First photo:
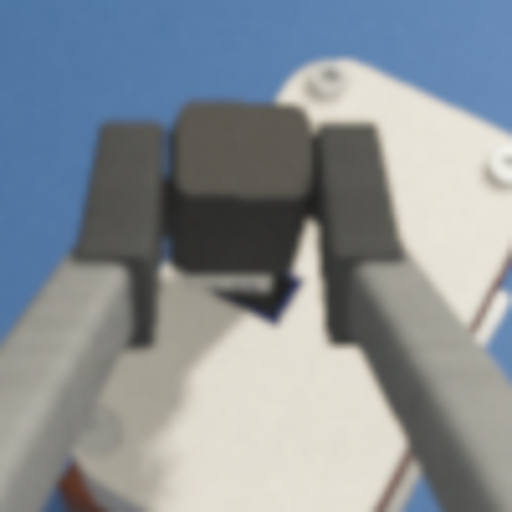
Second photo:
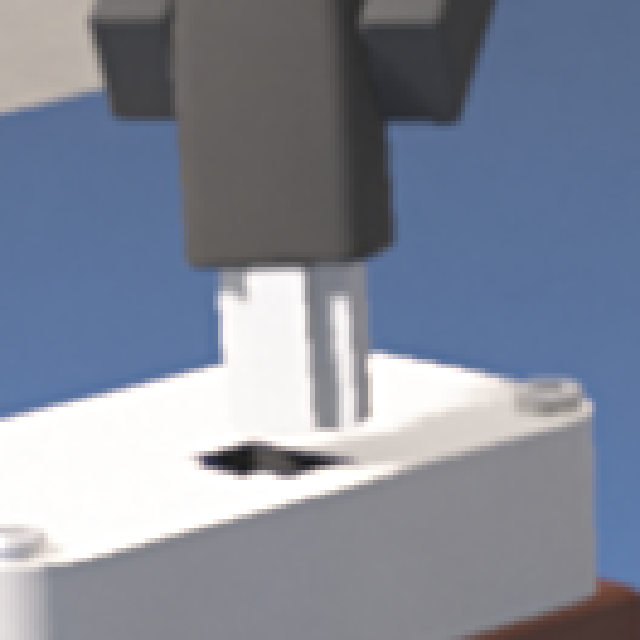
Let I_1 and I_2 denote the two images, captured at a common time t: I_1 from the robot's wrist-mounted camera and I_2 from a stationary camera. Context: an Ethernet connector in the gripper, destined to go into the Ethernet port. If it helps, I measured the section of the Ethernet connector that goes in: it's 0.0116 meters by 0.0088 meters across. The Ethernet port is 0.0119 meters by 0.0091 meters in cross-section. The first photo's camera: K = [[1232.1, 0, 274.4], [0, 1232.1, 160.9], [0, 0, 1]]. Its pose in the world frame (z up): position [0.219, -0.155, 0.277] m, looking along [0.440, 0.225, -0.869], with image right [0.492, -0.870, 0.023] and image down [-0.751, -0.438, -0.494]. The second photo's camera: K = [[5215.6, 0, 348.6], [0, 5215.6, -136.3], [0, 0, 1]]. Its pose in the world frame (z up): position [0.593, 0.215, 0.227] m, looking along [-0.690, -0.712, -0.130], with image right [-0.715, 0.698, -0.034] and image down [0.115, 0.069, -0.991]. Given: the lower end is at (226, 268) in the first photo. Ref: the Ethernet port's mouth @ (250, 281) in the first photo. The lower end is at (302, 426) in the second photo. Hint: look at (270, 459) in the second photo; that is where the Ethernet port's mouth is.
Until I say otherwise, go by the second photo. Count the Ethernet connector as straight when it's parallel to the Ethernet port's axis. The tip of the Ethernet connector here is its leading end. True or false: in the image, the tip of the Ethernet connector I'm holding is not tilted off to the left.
True

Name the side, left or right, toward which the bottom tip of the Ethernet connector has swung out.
right

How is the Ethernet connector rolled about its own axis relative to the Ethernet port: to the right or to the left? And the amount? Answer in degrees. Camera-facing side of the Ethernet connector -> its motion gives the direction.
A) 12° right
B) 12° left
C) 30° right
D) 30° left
C

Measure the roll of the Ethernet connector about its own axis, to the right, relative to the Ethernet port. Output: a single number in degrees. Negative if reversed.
30

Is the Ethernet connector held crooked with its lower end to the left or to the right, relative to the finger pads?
right

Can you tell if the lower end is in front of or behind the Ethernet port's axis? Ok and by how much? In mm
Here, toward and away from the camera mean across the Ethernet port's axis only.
in front, 1.6 mm

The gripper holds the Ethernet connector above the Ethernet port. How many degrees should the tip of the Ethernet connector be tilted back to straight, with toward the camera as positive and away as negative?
-6°

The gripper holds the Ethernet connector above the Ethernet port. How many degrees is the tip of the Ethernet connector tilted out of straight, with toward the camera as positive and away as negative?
+6°

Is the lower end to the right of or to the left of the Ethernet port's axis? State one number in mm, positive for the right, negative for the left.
3.0
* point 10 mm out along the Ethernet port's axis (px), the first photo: (250, 251)
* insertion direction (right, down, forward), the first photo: [-0.02, 0.49, 0.87]
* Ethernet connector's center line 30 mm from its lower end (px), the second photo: (280, 91)
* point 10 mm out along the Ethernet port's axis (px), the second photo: (266, 350)
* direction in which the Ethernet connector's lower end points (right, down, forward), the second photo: [0.07, 1.00, 0.02]
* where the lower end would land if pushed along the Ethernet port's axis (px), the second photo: (304, 462)
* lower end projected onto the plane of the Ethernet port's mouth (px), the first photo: (227, 277)

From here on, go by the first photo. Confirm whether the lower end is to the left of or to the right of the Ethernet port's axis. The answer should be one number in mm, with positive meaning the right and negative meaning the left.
-3.3

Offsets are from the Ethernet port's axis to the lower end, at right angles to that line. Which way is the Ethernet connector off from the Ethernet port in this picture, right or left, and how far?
Left, 3.3 mm
